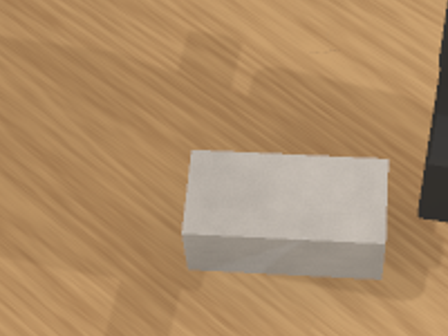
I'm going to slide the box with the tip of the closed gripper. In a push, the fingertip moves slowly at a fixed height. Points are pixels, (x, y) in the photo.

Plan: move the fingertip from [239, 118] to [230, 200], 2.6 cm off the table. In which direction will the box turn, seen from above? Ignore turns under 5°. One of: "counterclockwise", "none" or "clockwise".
counterclockwise
